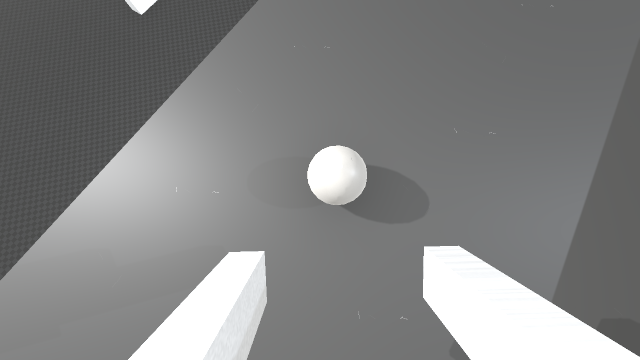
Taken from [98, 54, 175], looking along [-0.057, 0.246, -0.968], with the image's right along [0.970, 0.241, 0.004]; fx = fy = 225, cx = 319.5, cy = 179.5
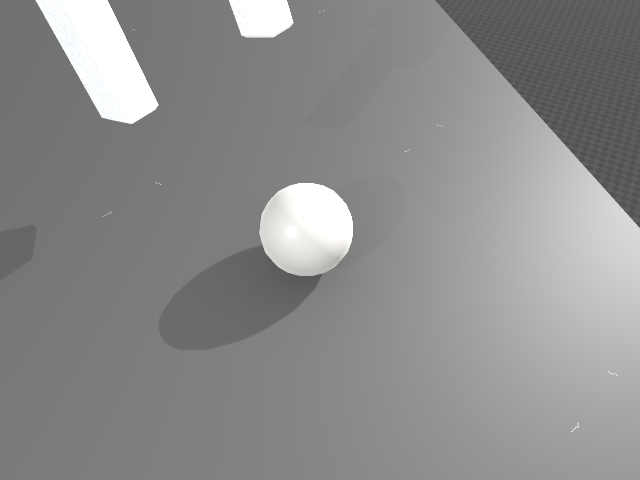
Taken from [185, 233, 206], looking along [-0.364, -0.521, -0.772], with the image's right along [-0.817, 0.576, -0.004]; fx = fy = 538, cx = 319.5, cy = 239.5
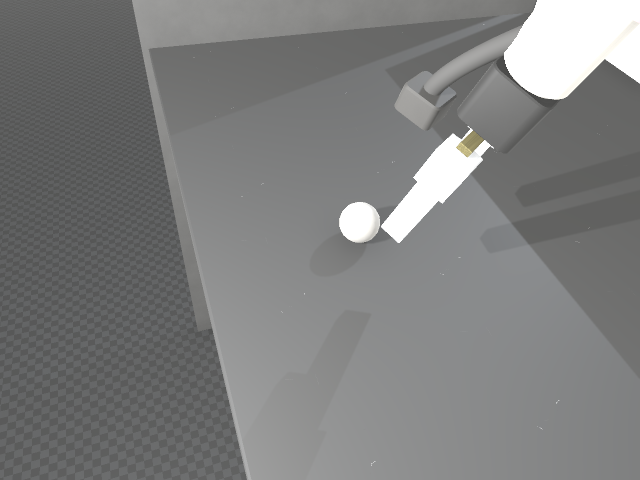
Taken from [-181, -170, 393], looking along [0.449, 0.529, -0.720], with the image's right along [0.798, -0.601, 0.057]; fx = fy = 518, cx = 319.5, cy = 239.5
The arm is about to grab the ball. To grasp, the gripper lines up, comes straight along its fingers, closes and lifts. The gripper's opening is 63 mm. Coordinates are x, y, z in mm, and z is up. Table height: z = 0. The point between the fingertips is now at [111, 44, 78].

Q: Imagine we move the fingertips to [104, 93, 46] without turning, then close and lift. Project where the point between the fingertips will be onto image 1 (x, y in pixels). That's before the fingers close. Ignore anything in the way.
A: [344, 175]

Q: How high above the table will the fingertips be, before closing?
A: 46 mm

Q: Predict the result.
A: The fingers miss it, and close on air.

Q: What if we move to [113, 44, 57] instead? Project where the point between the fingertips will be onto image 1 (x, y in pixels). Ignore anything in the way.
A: [343, 267]

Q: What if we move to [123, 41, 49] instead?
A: [358, 276]

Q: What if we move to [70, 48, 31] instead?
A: [272, 238]

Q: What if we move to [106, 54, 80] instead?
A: [337, 245]

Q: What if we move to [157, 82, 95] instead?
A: [494, 202]

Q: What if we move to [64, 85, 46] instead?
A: [276, 173]

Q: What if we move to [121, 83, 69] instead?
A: [379, 191]
